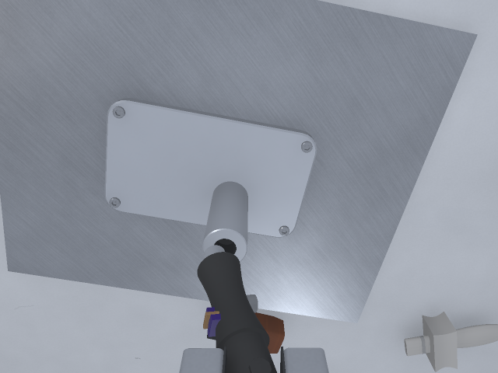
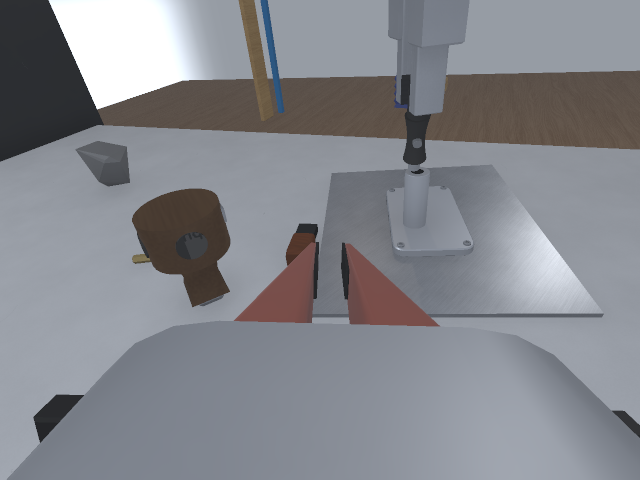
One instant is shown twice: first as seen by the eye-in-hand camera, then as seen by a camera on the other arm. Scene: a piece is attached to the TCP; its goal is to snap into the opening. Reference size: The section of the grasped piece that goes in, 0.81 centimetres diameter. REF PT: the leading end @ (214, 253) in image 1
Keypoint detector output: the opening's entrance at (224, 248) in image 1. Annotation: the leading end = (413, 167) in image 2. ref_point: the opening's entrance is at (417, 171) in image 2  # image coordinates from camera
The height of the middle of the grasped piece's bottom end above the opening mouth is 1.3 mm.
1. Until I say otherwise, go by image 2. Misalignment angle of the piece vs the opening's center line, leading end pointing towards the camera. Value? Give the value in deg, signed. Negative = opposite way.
-17

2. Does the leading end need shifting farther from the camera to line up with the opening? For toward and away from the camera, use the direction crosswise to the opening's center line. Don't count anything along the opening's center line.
no

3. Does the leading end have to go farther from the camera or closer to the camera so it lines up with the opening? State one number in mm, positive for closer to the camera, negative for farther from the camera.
3

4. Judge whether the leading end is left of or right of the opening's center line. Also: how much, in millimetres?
left, 3 mm

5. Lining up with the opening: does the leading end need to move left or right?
right

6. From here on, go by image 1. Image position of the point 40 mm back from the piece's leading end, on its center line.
(241, 341)

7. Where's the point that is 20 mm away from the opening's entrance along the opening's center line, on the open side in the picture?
(221, 283)

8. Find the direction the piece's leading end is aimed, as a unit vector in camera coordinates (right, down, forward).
[-0.27, -0.48, 0.83]

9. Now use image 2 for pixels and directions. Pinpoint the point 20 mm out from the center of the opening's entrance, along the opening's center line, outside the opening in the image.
(419, 143)

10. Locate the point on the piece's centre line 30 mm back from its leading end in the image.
(416, 131)

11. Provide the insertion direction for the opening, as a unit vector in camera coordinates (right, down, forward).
[0.10, 0.82, 0.57]

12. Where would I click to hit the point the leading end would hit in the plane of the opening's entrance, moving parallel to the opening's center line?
(413, 169)

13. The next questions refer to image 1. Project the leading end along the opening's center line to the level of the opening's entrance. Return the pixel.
(214, 251)
